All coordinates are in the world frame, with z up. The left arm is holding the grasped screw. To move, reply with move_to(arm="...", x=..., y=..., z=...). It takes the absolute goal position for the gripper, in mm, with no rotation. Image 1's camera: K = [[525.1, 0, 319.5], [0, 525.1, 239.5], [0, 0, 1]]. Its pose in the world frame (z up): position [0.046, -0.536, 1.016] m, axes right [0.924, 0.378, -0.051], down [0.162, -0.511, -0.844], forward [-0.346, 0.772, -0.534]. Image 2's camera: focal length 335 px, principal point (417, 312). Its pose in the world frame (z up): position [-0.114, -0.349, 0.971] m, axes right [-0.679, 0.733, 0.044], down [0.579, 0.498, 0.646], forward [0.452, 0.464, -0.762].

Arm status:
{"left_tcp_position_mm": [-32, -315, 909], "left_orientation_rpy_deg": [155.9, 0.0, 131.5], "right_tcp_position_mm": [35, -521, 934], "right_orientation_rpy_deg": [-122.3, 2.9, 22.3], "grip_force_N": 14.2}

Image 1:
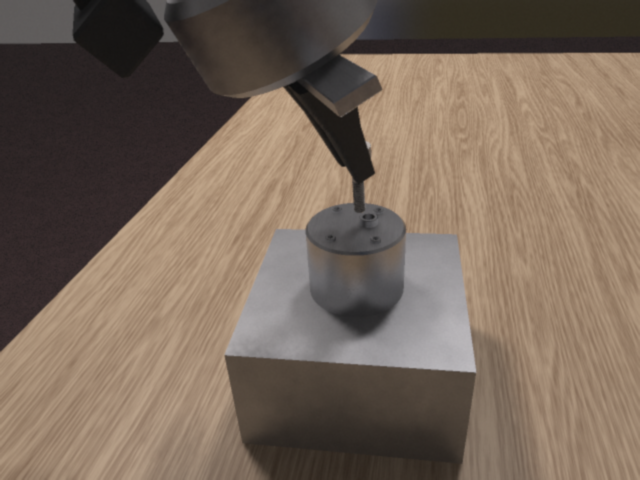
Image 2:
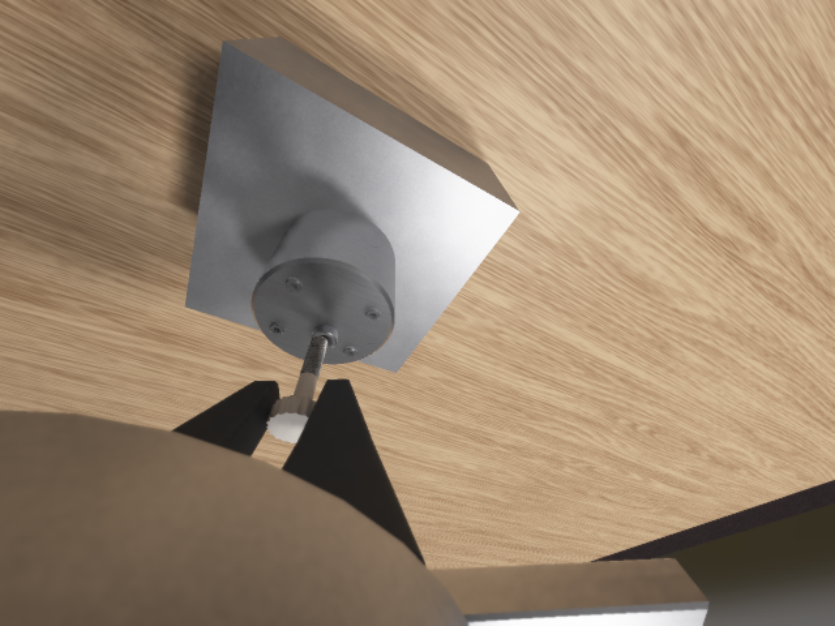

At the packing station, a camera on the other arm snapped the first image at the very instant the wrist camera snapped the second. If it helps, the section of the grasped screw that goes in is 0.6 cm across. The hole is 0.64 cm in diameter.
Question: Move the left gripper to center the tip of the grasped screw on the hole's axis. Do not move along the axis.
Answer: move_to(arm="left", x=-28, y=-312, z=909)
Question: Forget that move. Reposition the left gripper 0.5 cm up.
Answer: move_to(arm="left", x=-32, y=-315, z=914)
